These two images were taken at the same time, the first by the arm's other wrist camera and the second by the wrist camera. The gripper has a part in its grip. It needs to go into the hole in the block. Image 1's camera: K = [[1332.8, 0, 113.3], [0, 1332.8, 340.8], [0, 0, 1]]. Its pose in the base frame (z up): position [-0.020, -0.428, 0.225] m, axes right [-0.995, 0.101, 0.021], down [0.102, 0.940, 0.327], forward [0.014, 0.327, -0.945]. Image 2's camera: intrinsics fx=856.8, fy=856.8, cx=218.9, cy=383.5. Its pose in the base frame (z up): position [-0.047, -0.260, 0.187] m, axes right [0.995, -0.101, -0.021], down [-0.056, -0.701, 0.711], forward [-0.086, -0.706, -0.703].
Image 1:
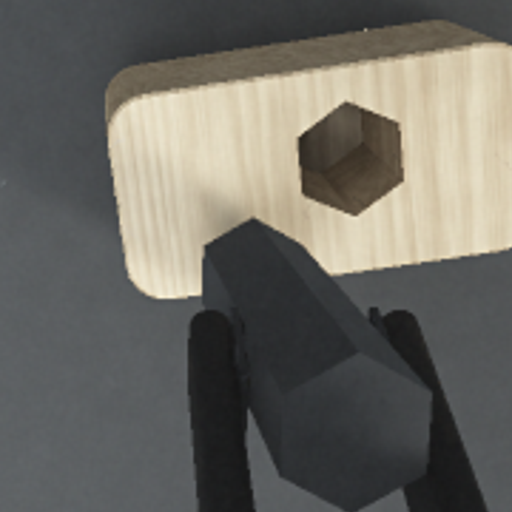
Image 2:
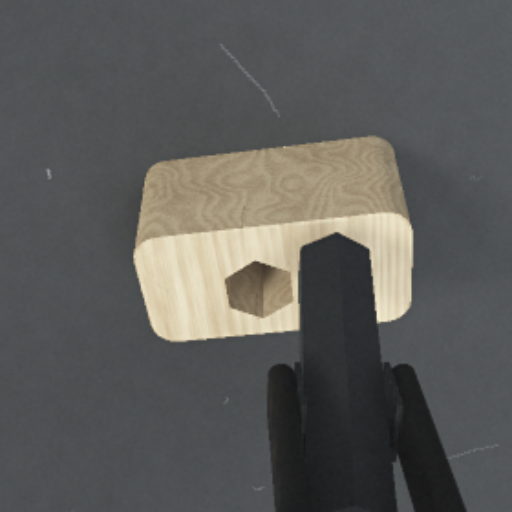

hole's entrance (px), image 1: [350, 159]
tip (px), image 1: [251, 273]
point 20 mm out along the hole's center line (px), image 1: [379, 189]
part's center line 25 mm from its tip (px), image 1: [281, 319]
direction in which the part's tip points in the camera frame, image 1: [-0.05, -0.28, 0.96]
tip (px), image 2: [333, 263]
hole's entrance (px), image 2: [259, 290]
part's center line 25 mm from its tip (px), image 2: [338, 347]
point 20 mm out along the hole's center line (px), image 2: [260, 349]
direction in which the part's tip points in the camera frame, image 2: [0.05, -0.74, 0.67]
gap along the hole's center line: 8.7 mm
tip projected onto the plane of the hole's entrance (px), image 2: [330, 238]
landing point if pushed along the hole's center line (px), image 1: [245, 257]

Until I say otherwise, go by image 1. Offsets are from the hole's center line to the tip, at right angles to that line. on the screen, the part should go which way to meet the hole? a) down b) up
b

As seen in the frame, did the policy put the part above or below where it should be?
Below

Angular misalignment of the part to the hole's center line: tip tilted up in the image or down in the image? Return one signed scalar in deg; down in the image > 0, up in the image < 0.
+3

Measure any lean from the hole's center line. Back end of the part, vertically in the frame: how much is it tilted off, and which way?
3°, up

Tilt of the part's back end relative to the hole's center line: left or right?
right

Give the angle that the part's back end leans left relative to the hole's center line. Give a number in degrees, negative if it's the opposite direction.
-2

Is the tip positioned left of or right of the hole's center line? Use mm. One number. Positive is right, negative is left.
-15.0

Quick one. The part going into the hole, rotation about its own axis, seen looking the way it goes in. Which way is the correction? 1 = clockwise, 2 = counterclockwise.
2

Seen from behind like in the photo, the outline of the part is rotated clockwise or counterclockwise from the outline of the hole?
clockwise
